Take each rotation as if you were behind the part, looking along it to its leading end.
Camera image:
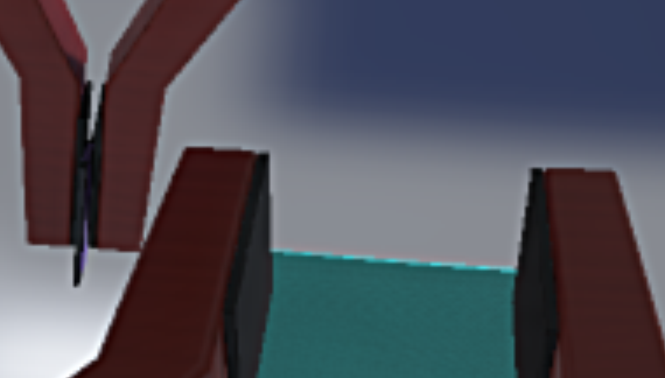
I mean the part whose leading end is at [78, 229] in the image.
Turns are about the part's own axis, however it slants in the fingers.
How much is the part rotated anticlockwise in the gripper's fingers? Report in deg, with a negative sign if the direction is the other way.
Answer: 1
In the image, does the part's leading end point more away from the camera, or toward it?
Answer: Toward
